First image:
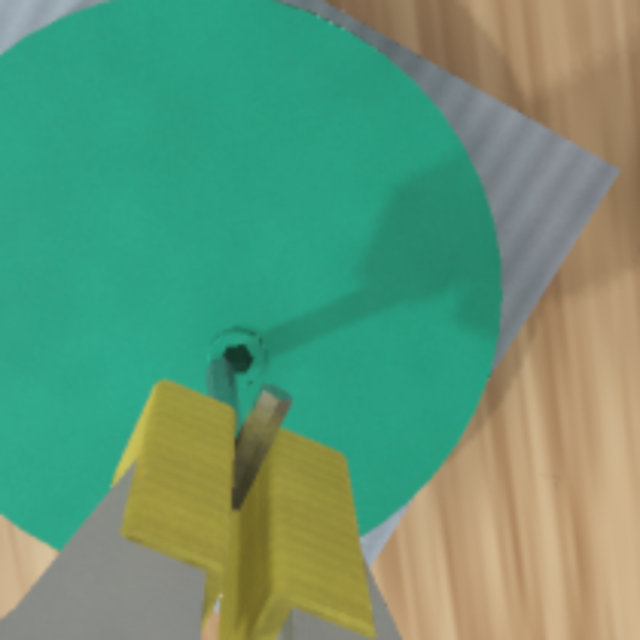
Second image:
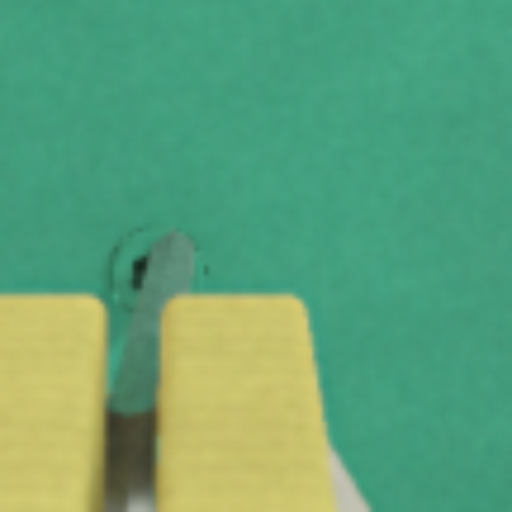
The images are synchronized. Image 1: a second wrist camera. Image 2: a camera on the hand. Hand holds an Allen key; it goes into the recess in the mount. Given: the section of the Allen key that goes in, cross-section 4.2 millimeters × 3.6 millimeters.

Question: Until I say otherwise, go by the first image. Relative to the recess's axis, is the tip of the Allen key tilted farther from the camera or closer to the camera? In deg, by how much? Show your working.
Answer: Tip at (219, 369)
30 mm back along its center line: (230, 463)
If it were straight, that would be at (211, 455)
The difference has a component of 7.0 px farther from the camera
At about 7.79 px/mm, that's 7.0 / 7.79 = 0.9 mm
Its rear end leans asin(0.9 / 30) = 2° that way, so its tip points closer to the camera
Answer: Closer, 2 deg
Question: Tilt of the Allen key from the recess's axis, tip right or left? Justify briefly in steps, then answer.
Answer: Tip at (219, 369)
30 mm back along its center line: (230, 463)
If it were straight, that would be at (211, 455)
The difference has a component of 19.6 px right
At about 8.35 px/mm, that's 19.6 / 8.35 = 2.3 mm
Its rear end leans asin(2.3 / 30) = 4° that way, so its tip points left
Answer: Left
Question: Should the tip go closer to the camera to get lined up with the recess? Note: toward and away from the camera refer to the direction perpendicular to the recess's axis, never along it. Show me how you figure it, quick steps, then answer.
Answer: The first image: tip at (219, 369), recess at (236, 359)
The second image: tip at (175, 251), recess at (156, 276)
Let g be the gap along the axis, d the offset away from the first image's camera, and s the offset to the right in the first image
s ≈ -2.4 mm
In the first image it looks 1.6 mm out along the axis: 0.33 g + 0.94 d + 0.02 s = 1.6
In the second image it looks -2.2 mm out along the axis: 0.36 g - 0.87 d + 0.34 s = -2.2
Solving: g = 0.2 mm, d = 1.7 mm
Answer: Yes
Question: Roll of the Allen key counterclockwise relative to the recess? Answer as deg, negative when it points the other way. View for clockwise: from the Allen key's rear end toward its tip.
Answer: 5
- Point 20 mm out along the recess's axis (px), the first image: (233, 411)
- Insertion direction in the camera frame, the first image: [0.00, -0.21, 0.98]
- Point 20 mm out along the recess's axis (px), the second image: (152, 368)
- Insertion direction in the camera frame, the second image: [0.00, -0.21, 0.98]
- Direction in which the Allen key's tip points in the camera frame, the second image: [0.08, -0.21, 0.97]
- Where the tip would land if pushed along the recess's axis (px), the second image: (175, 250)
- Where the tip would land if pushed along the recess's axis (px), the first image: (219, 369)
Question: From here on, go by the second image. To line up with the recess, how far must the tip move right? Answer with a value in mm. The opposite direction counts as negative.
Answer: -1.6
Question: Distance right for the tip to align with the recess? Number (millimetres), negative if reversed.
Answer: -1.6
